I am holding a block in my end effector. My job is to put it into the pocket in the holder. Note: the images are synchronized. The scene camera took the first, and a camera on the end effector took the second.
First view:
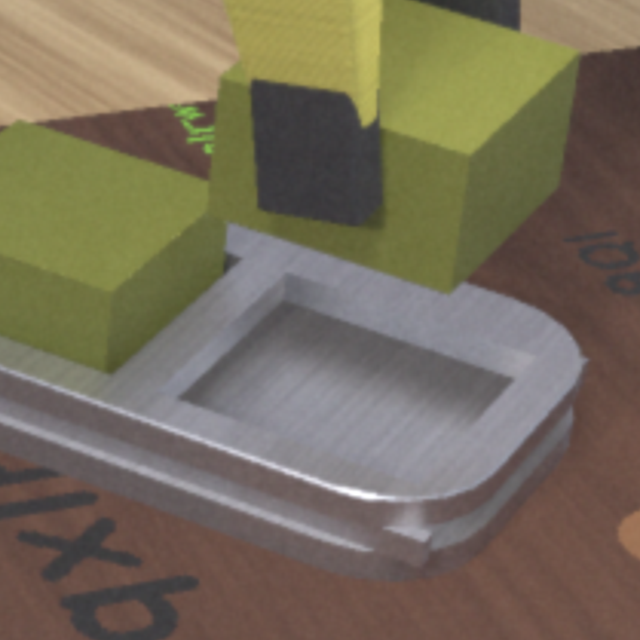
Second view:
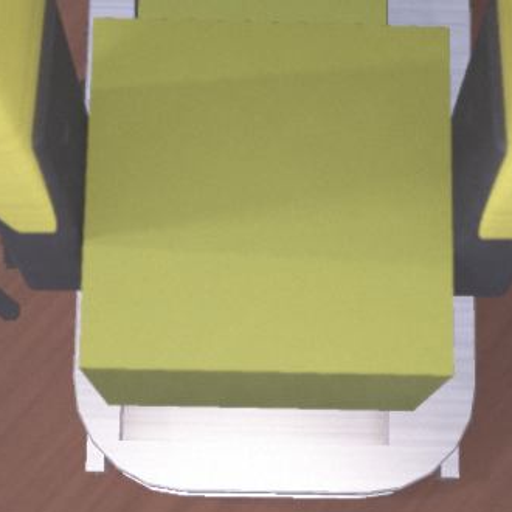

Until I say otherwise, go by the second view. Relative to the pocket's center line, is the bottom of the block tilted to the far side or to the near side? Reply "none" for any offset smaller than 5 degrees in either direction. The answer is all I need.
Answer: none
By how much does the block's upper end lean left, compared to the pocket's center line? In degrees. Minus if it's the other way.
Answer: 0.1
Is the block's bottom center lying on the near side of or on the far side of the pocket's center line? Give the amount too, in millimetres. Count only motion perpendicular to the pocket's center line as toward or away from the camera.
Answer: Near side, 2.0 mm
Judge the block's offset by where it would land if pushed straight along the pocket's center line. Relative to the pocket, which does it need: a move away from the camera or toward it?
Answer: away
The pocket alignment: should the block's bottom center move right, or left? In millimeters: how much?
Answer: Left, 0.3 mm
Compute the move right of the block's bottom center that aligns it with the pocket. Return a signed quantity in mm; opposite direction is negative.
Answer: -0.3
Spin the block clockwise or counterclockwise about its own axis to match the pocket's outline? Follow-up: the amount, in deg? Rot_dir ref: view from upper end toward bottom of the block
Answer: 0.0 degrees
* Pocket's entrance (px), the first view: (349, 373)
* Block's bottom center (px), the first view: (384, 200)
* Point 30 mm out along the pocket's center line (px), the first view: (371, 205)
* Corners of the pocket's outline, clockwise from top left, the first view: (156, 391), (286, 272), (536, 356), (417, 484)
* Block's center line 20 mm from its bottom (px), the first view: (400, 81)
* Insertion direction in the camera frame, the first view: [-0.07, 0.78, 0.62]
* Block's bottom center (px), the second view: (263, 261)
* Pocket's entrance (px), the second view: (256, 311)
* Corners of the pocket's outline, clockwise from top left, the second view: (128, 181), (388, 187), (389, 445), (118, 440)
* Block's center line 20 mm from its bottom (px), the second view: (268, 202)
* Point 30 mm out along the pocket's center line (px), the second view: (261, 250)
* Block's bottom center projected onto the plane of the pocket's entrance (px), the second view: (257, 322)
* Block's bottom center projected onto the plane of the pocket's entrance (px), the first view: (361, 377)
